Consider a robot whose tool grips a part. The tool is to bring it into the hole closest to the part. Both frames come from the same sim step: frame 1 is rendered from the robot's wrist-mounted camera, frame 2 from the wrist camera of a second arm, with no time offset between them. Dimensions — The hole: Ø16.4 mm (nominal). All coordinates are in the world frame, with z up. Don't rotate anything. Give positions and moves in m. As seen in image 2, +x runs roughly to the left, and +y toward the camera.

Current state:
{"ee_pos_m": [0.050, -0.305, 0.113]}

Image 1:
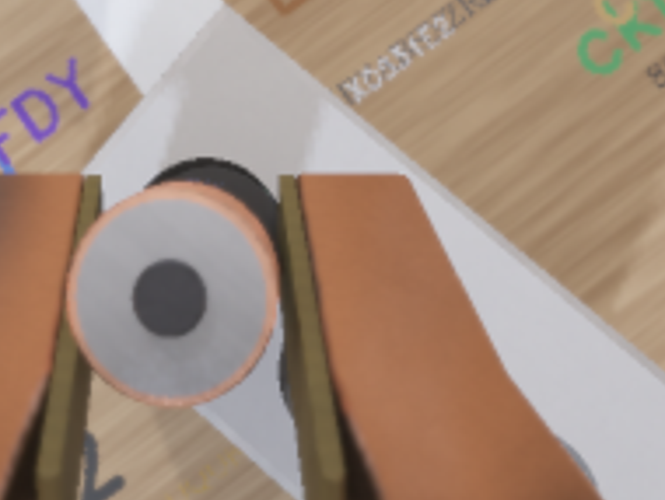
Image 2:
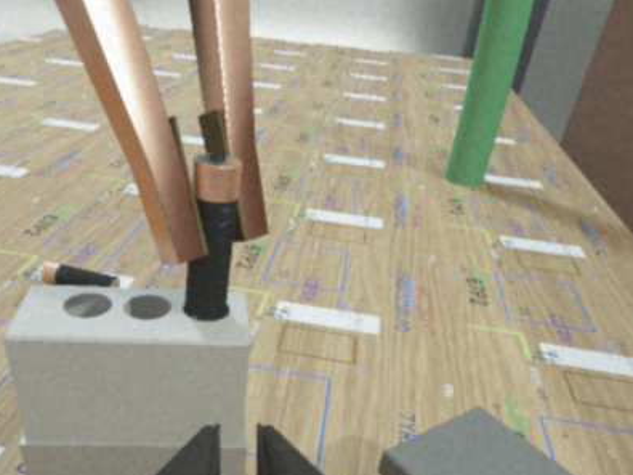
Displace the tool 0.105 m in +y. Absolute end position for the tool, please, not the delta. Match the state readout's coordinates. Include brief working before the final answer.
Now at [0.050, -0.305, 0.113]
Move by [0.000, 0.105, 0.000]
x: 0.050 + 0.000 = 0.050
y: -0.305 + 0.105 = -0.200
z: 0.113 + 0.000 = 0.113
Answer: [0.050, -0.200, 0.113]

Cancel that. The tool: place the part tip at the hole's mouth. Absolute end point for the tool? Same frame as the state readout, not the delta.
[0.050, -0.306, 0.112]
